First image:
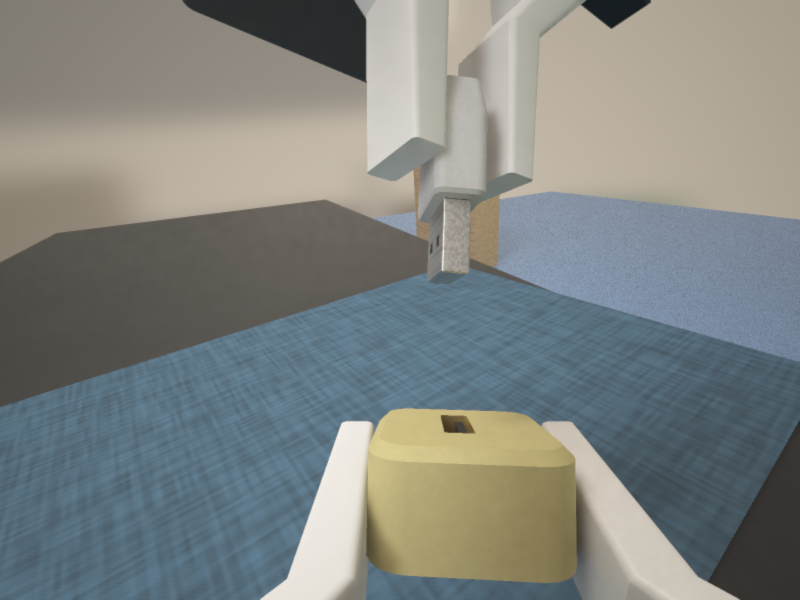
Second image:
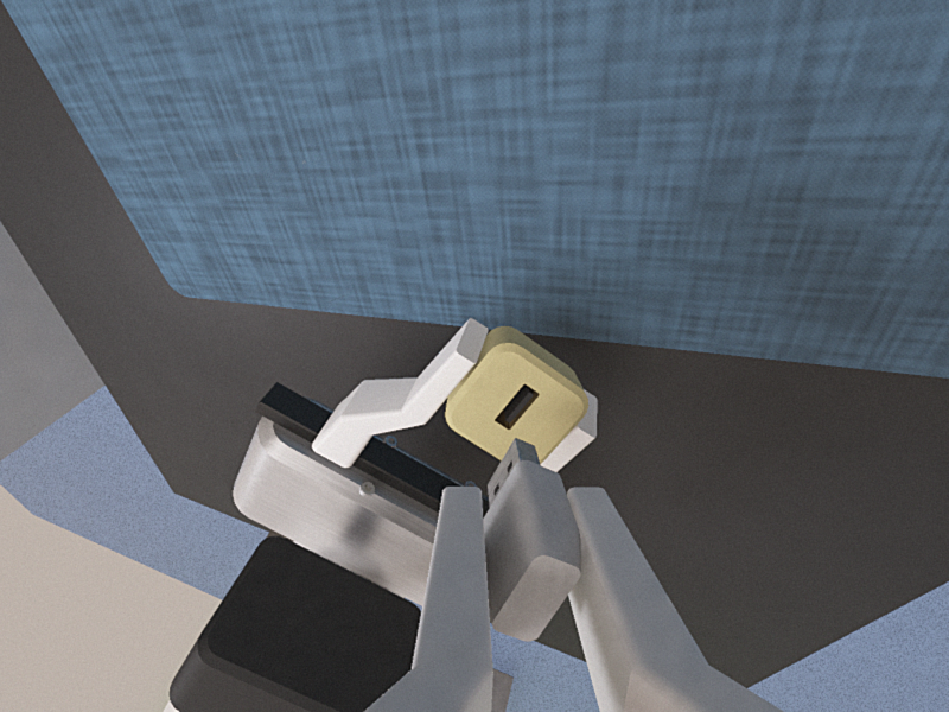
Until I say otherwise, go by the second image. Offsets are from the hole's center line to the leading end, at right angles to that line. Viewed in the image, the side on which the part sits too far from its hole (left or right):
Left

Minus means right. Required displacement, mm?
-3 mm

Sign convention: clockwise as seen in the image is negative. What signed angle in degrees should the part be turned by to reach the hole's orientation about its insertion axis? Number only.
-10

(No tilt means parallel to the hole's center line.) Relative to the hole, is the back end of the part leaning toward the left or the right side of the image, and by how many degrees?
Toward the right side, 2 degrees

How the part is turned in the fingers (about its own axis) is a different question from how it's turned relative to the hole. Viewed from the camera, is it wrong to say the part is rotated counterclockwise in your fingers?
Yes

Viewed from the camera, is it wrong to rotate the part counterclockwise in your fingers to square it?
No

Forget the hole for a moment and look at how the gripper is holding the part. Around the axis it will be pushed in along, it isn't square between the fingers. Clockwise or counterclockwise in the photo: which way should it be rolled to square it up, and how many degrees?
counterclockwise, 25 degrees
